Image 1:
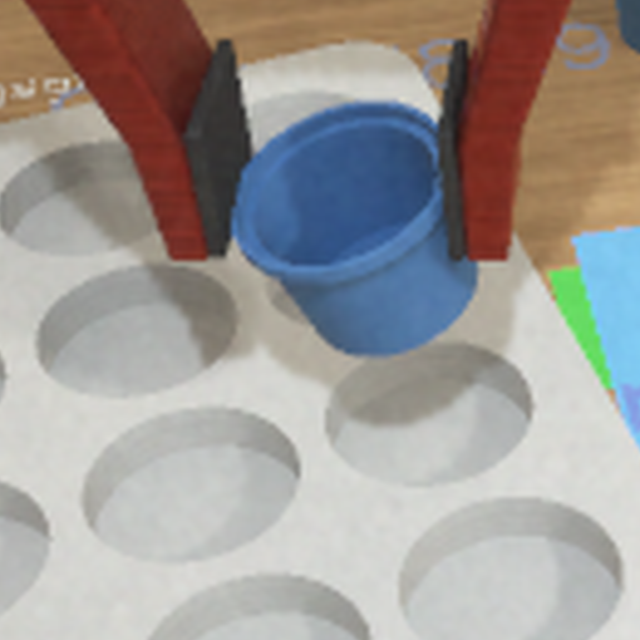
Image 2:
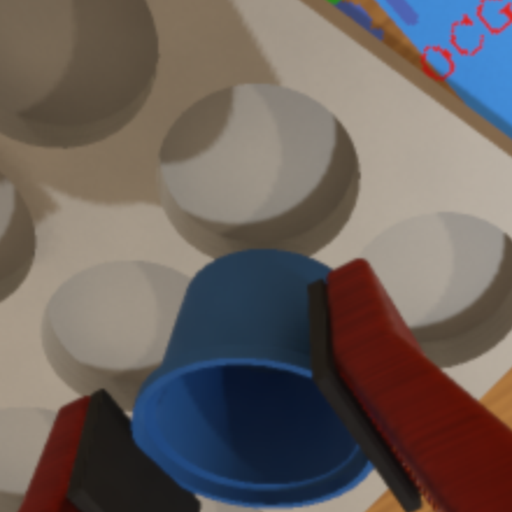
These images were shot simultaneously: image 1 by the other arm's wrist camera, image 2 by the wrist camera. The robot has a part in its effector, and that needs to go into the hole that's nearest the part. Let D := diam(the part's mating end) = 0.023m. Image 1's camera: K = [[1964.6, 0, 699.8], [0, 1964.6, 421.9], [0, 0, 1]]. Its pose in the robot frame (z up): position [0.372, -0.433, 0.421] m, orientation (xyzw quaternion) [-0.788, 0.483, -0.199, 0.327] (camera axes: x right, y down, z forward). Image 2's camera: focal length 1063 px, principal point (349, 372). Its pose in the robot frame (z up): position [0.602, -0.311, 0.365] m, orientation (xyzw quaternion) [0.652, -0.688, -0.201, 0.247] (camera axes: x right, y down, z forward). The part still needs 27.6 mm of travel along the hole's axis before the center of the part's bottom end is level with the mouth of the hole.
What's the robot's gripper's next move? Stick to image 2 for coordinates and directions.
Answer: Swing the part's rear end 7.3 deg to the right and 12.9 deg toward the viewer, pivoting on its leading end. Move the part 5.0 mm toward the viewer. Then guide it straight in.
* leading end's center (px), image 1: (394, 288)
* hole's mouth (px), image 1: (429, 411)
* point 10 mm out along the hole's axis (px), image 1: (422, 360)
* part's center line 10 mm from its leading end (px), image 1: (367, 237)
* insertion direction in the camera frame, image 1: [0.00, 0.71, 0.71]
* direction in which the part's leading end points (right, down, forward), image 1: [0.22, 0.59, 0.78]
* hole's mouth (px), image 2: (259, 181)
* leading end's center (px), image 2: (273, 315)
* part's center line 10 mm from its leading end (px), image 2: (265, 374)
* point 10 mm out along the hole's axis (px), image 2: (259, 214)
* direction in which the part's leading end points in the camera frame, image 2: [0.06, -0.76, 0.65]
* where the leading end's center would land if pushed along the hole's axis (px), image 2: (269, 211)
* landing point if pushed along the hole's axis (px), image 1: (416, 436)
